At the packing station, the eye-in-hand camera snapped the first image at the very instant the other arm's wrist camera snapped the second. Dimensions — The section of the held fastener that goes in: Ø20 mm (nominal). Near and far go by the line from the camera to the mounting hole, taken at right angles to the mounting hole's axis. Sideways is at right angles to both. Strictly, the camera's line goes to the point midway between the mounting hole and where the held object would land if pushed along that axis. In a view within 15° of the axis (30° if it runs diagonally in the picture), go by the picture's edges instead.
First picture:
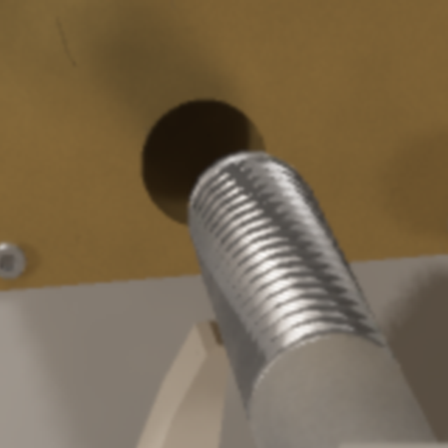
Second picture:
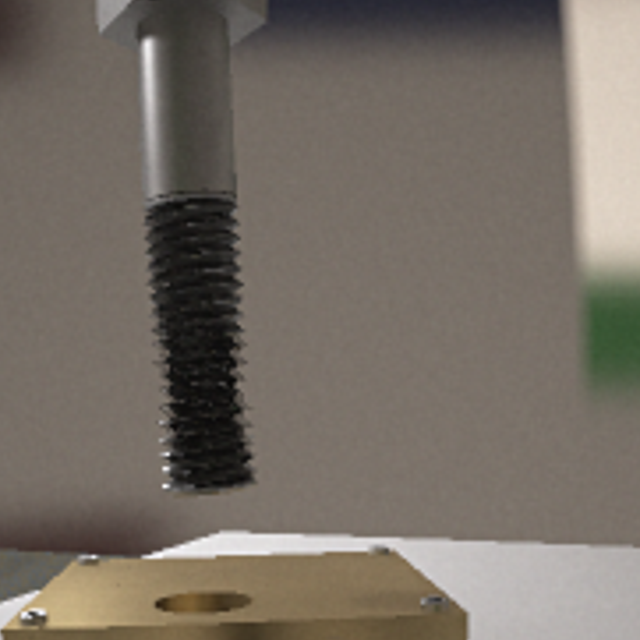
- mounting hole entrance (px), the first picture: (204, 165)
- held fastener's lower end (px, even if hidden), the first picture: (250, 213)
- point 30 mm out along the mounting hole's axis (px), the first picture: (243, 231)
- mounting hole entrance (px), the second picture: (203, 602)
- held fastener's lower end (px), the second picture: (211, 489)
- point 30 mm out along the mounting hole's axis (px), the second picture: (198, 458)
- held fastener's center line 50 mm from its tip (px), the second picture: (192, 247)
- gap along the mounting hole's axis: 0.0236 m
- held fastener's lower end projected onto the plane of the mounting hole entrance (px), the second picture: (215, 601)
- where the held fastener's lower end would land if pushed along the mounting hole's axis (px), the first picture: (219, 162)

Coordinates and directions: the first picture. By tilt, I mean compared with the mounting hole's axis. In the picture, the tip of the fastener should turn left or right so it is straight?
left

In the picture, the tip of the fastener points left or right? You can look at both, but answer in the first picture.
right

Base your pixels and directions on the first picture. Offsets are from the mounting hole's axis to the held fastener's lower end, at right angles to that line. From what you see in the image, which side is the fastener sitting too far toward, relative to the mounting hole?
The right

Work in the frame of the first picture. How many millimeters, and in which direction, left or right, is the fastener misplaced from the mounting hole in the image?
2.3 mm, right
